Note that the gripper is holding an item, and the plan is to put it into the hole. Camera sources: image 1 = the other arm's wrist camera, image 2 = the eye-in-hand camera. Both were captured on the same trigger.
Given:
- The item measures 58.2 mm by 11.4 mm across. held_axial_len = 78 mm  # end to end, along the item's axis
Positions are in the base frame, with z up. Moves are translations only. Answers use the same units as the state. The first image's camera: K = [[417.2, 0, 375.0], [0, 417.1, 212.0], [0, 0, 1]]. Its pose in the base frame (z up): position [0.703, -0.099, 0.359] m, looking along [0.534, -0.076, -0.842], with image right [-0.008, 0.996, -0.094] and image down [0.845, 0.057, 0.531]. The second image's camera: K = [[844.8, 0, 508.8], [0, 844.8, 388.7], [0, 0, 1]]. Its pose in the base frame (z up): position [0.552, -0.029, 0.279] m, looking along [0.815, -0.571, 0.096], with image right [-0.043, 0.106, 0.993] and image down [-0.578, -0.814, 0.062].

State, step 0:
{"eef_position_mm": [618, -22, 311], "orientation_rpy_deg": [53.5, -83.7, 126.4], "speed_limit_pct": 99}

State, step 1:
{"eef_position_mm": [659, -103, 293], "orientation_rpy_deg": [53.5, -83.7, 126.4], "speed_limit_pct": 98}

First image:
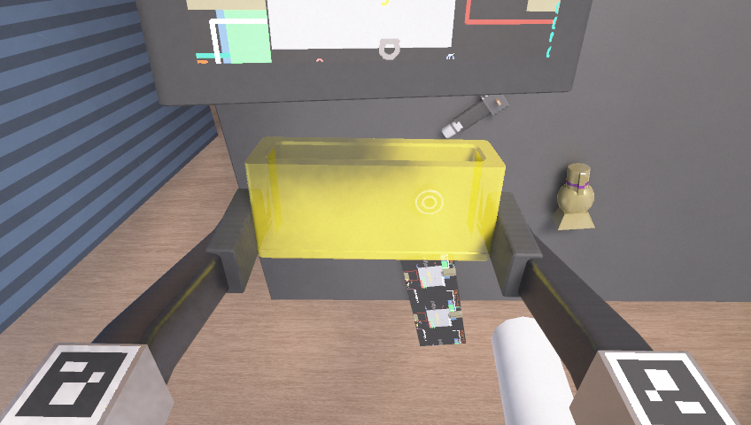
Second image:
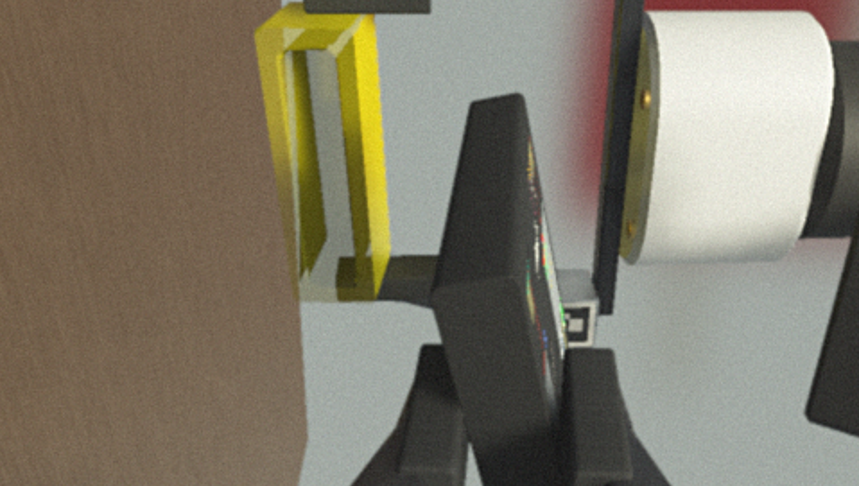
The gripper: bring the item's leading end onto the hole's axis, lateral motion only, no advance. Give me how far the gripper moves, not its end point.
[3, -5, -49]

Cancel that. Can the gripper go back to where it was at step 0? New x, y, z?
[618, -22, 311]

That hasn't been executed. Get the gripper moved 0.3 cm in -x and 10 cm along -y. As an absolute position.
[656, -203, 293]

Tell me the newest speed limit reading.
98%
